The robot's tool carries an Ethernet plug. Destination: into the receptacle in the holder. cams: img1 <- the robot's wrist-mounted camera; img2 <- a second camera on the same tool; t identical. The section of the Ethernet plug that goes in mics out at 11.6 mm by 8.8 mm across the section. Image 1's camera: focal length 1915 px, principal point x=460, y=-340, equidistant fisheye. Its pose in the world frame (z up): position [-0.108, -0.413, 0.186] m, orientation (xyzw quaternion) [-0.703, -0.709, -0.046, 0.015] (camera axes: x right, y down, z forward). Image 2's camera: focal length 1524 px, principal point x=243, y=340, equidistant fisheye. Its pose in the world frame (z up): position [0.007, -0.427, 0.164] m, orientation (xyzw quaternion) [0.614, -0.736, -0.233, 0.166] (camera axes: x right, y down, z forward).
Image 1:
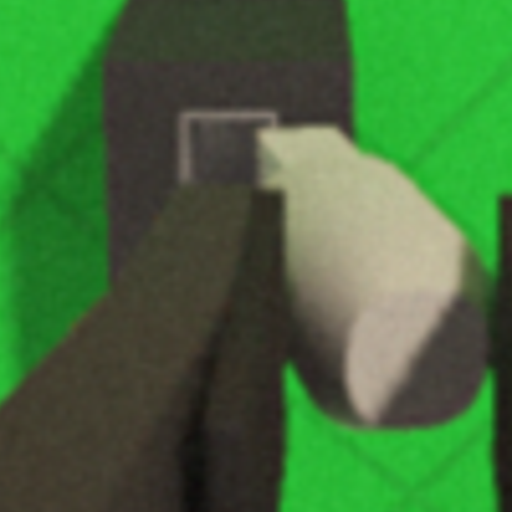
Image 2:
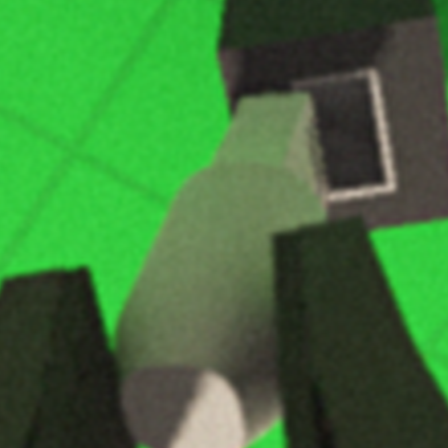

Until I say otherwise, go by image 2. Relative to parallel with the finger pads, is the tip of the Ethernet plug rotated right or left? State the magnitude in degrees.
14° right

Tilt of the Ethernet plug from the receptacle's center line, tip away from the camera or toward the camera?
toward

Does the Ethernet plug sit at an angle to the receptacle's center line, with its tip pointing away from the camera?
no

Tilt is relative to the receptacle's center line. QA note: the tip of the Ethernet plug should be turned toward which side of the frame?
Left

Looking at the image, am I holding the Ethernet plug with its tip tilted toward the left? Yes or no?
No

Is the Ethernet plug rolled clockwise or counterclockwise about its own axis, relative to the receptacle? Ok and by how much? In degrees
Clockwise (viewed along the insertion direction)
1° clockwise

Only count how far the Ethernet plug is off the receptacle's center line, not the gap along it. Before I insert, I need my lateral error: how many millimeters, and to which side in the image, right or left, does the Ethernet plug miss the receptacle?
5.6 mm, left

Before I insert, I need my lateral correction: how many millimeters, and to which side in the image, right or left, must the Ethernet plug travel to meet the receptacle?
5.6 mm, right
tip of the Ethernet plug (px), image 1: x=296, y=195
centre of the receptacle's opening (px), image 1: x=230, y=185
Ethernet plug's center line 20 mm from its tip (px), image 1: x=348, y=266
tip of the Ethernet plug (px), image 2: x=286, y=147
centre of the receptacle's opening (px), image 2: x=344, y=136
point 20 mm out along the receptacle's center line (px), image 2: x=348, y=236
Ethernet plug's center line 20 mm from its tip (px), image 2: x=241, y=262
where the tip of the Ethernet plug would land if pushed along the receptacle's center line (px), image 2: x=287, y=141
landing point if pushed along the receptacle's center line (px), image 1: x=295, y=190

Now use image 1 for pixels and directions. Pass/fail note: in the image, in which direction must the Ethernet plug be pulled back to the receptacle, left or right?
Left
